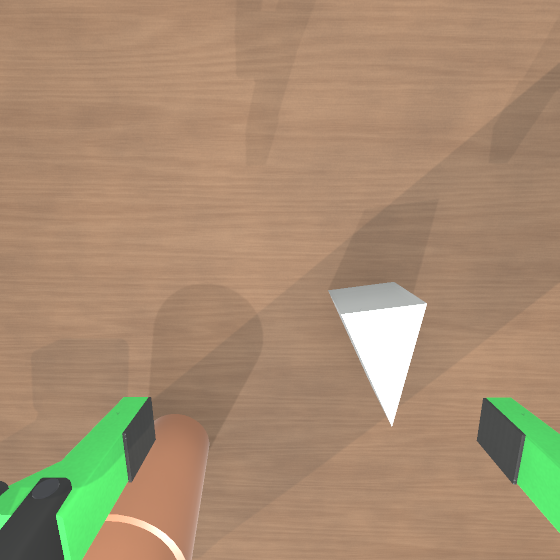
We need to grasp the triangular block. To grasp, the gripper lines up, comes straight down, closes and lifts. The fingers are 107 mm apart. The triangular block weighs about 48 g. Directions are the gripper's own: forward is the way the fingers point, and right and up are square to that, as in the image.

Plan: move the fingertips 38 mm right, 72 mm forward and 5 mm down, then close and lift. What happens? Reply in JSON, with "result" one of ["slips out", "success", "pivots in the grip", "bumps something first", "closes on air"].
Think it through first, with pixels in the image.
Open fingertips: [275, 342] and [468, 342]
Their height above the table: 18 mm
Way in: clear.
The fingers overlap it by 26 mm from their tips.
Width at the pads: 25 mm
Once gripped, the pads press on it about 15° from head-on.
Weight: about 48 g
Center of mass: [373, 332], 7 mm horizontally from the middle of where it's gripped
The pads can hold that.
Answer: {"result": "success"}
